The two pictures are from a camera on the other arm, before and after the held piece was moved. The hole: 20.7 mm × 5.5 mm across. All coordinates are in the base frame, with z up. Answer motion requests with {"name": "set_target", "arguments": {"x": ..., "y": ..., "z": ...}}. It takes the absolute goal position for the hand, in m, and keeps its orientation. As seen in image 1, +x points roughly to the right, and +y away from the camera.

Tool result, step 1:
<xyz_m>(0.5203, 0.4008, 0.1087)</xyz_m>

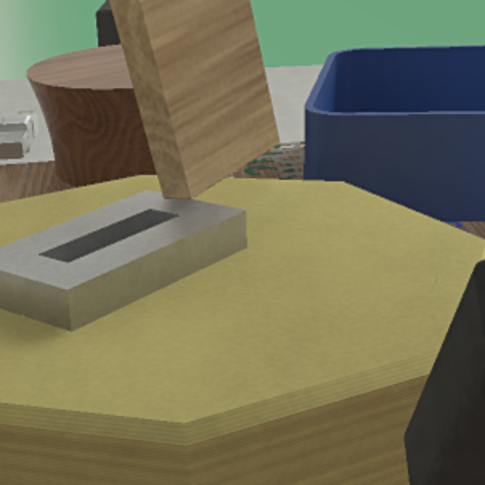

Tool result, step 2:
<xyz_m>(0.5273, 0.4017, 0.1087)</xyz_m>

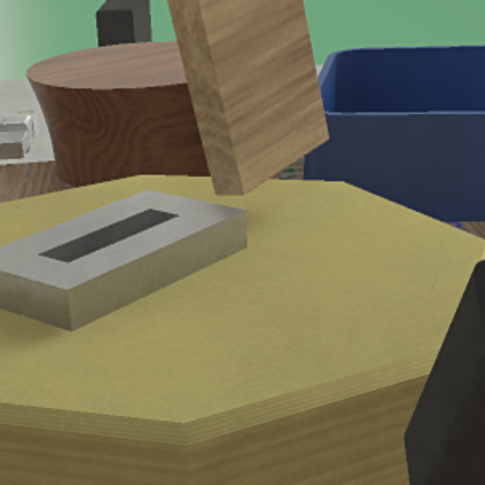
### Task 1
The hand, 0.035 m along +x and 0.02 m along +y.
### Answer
{"name": "set_target", "arguments": {"x": 0.5623, "y": 0.4217, "z": 0.1087}}
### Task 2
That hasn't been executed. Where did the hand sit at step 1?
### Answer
(0.5203, 0.4008, 0.1087)
